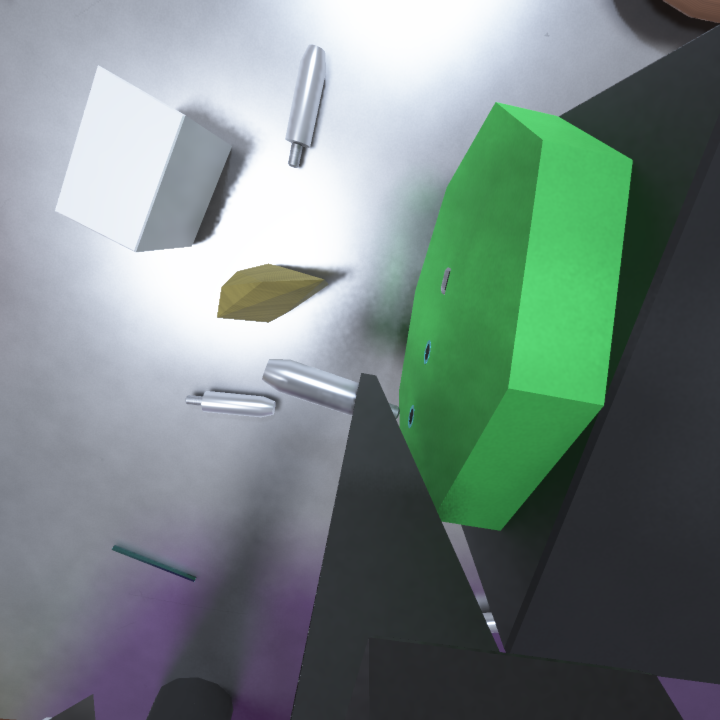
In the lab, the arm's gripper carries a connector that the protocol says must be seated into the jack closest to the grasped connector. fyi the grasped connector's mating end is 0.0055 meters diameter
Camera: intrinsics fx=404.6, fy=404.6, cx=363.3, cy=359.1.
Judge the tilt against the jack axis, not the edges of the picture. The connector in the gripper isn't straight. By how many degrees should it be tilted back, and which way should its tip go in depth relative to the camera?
6°, tip toward the camera
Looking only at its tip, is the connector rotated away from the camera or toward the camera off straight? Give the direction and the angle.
Away from the camera, 6°
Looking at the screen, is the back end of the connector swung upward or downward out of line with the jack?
upward
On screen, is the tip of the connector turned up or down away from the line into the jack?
down
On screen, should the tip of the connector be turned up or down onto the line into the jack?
up
